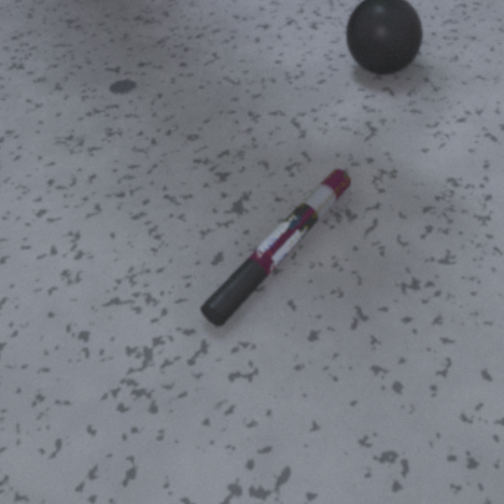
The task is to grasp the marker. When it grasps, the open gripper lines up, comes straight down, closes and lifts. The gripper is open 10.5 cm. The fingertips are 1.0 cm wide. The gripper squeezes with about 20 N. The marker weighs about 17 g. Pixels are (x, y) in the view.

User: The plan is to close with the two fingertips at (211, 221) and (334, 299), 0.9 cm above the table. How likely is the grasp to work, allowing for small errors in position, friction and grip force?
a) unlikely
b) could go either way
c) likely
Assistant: b
